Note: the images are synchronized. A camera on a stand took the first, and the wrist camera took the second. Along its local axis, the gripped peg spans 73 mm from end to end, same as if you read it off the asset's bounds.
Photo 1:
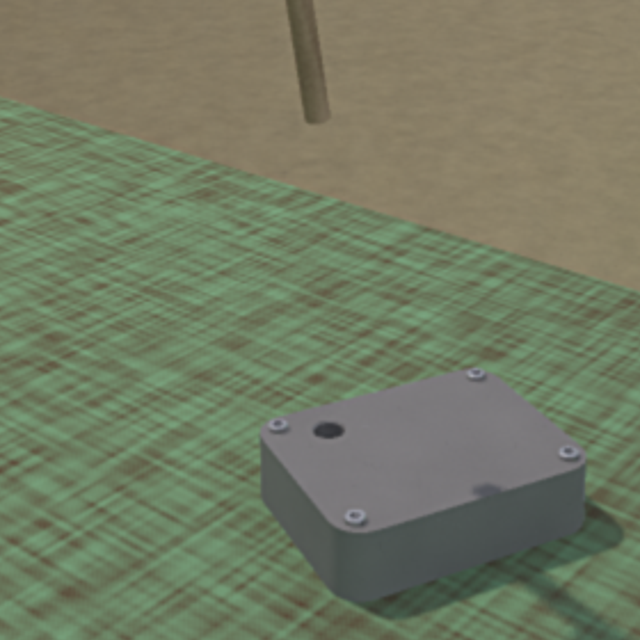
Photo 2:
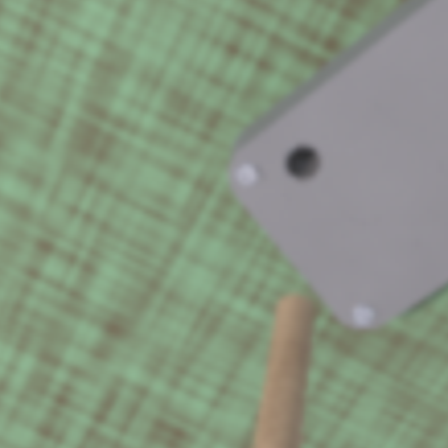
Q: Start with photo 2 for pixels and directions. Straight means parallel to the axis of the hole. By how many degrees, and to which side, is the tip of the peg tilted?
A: 6° to the right

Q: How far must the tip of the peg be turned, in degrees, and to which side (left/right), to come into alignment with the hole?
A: 6 degrees, left

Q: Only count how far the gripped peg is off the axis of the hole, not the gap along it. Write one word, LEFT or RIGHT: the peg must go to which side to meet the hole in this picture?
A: RIGHT

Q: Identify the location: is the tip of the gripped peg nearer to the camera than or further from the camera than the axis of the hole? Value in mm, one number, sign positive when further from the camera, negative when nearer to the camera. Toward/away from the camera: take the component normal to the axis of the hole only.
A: 0.6

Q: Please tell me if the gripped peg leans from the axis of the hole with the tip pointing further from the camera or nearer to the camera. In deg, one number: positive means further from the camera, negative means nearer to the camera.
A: -11
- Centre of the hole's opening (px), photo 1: [329, 429]
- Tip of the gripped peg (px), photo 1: [317, 118]
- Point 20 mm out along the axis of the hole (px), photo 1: [328, 358]
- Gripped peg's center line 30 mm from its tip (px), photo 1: [300, 6]
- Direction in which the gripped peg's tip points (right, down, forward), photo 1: [0.10, 0.90, 0.42]
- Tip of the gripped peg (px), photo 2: [296, 310]
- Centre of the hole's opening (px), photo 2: [303, 163]
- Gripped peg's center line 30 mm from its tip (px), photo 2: [279, 431]
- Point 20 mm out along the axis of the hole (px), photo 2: [304, 188]
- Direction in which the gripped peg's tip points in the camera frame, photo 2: [0.23, -0.59, 0.77]
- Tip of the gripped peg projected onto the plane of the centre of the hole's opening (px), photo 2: [292, 166]
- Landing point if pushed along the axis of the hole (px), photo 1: [318, 429]

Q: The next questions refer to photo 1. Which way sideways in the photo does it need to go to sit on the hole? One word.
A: right

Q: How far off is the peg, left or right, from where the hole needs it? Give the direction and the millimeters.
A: 2.6 mm left
